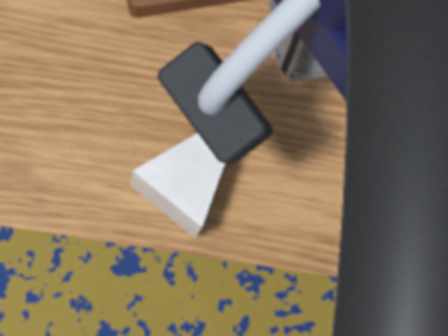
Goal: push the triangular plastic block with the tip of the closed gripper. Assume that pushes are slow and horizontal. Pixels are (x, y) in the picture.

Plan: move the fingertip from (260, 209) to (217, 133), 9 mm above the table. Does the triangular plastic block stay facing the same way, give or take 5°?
No.
